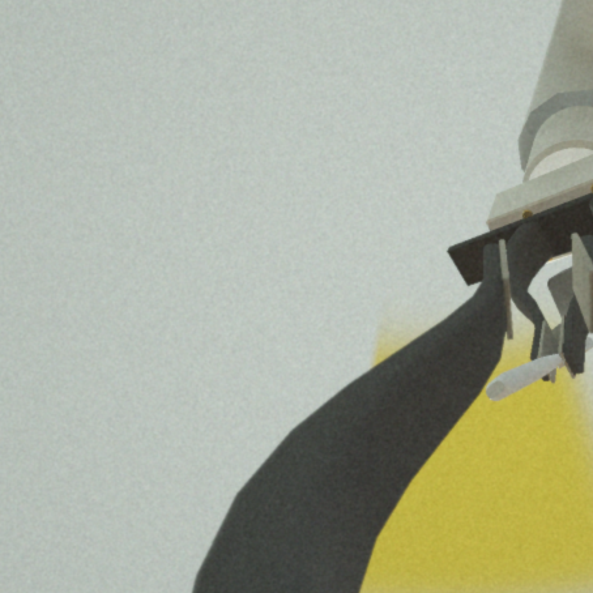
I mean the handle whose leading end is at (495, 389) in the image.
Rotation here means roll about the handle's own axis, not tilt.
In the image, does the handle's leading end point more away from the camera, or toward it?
Toward
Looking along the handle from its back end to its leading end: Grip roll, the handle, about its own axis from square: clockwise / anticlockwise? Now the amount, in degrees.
Clockwise, 22°
